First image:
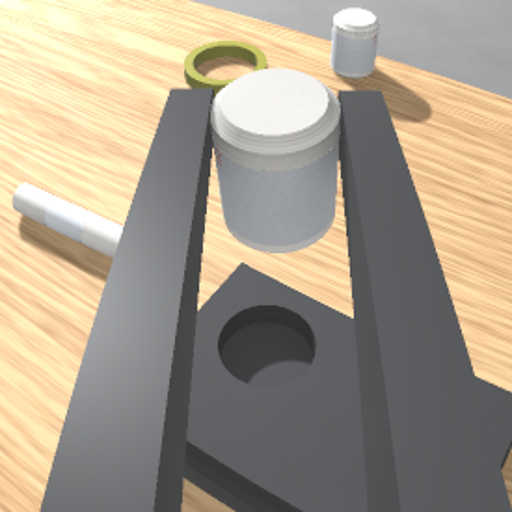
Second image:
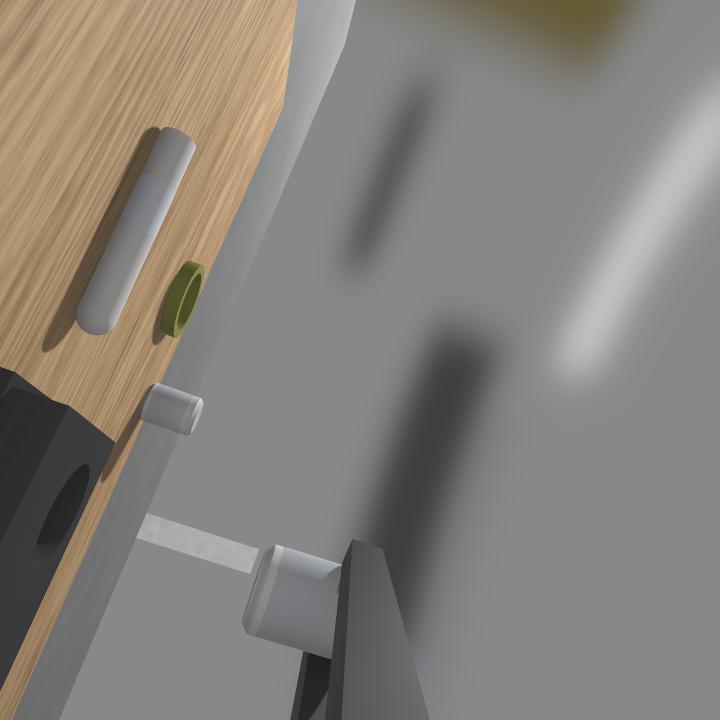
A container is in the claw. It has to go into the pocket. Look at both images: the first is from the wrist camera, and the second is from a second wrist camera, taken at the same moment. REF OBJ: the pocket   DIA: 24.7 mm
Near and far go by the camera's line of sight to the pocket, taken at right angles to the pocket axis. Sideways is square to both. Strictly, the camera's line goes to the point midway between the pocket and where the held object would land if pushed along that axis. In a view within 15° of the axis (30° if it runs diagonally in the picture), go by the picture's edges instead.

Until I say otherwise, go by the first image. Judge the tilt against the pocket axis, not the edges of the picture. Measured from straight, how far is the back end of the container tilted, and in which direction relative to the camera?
3°, toward the camera
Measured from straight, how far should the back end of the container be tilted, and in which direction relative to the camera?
3°, away from the camera
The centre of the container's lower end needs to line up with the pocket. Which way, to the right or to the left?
Left
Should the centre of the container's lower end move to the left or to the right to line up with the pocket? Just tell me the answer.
Left
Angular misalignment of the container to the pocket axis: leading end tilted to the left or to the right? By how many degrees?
2° right
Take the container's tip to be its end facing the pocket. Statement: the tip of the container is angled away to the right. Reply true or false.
true
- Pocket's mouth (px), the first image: [267, 344]
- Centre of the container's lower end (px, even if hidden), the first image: [279, 215]
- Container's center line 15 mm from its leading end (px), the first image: [277, 159]
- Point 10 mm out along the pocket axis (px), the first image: [267, 322]
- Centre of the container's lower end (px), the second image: [253, 585]
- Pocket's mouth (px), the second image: [63, 513]
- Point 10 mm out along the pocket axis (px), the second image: [105, 527]
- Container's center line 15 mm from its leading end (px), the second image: [311, 602]
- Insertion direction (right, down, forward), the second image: [-0.93, -0.35, -0.12]
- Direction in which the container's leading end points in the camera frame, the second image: [-0.94, -0.32, -0.07]
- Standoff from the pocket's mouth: 48.3 mm
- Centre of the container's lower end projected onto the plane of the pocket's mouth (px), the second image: [59, 524]
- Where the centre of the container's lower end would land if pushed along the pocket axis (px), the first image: [275, 347]
